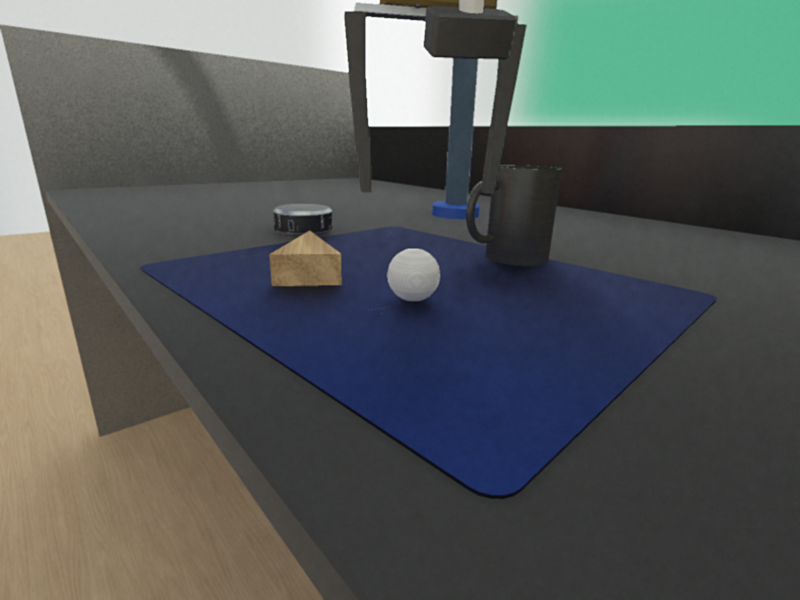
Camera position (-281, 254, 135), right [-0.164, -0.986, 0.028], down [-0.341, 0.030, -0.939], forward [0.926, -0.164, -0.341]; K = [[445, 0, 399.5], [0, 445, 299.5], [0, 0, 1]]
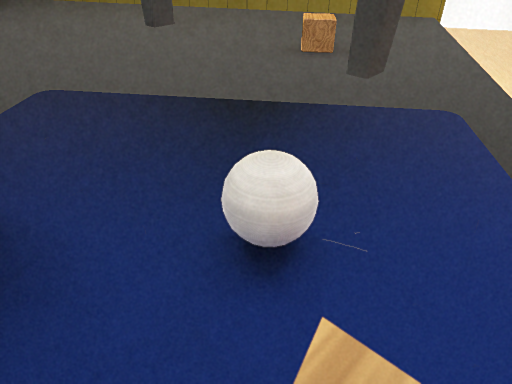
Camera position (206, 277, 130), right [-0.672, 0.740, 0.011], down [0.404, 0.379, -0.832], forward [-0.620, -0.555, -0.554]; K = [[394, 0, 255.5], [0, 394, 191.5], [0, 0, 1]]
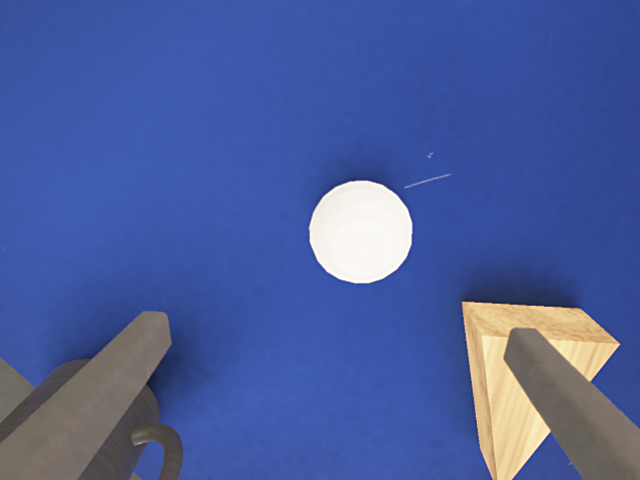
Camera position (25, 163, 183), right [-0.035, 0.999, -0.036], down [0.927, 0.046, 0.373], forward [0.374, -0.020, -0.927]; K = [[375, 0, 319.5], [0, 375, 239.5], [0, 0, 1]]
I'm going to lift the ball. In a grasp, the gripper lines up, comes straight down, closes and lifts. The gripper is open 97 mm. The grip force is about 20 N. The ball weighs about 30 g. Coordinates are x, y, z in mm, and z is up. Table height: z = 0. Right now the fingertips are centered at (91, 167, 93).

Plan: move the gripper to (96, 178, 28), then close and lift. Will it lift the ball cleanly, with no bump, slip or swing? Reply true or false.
true
